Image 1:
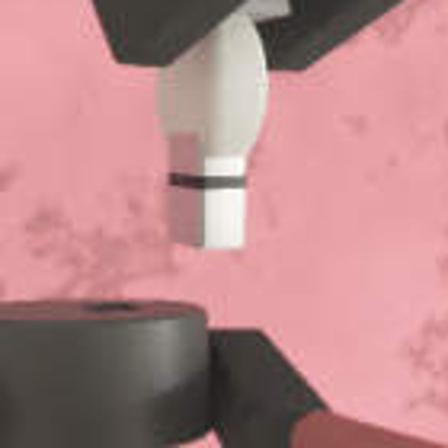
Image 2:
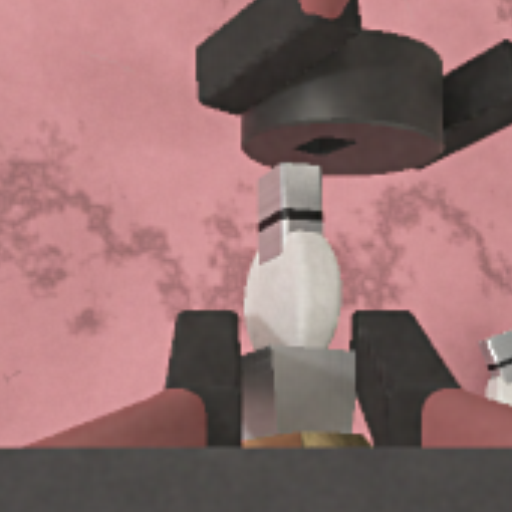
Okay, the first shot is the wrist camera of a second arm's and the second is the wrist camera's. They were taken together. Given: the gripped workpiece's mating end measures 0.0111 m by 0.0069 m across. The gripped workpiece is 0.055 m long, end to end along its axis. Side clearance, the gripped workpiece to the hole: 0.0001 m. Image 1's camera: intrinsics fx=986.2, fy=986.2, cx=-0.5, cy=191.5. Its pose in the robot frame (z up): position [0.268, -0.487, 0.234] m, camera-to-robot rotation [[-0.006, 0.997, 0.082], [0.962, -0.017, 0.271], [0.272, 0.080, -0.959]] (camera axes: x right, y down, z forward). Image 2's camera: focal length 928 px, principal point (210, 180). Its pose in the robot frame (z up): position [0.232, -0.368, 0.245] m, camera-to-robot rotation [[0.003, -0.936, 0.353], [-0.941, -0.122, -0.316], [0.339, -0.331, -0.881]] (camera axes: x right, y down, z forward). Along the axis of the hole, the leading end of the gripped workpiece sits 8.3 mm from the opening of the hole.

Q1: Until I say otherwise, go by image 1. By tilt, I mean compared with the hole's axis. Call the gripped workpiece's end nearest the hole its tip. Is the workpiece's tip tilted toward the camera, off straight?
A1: No.
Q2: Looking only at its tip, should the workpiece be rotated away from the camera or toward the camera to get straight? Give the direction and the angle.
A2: Toward the camera, 6°
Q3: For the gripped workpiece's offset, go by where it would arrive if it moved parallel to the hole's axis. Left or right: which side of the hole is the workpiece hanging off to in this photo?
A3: right
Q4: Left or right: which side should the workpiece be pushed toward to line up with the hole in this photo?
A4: left
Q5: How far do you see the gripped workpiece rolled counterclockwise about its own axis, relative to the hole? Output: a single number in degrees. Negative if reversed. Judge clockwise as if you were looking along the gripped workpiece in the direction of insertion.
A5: 5
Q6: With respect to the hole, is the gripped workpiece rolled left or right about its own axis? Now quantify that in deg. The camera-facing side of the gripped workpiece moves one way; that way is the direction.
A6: 5° right
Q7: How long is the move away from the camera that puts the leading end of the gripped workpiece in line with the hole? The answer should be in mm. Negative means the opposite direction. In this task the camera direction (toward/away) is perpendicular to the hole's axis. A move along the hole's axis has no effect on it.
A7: 3.1
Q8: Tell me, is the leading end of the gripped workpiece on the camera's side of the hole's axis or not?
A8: Yes
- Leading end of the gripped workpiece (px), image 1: (206, 244)
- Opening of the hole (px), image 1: (110, 307)
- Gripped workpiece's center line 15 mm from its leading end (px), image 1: (207, 128)
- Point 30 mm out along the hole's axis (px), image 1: (103, 86)
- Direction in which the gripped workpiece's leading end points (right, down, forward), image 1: [0.01, 1.00, 0.07]
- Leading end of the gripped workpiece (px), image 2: (287, 174)
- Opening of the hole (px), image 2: (323, 145)
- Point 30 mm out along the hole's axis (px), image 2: (320, 319)
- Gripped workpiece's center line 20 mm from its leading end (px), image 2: (290, 297)
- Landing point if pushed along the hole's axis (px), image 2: (288, 124)
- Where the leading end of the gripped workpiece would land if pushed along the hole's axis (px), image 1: (208, 308)
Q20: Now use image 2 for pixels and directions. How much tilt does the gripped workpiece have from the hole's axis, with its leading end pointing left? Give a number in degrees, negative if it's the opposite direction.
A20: 3
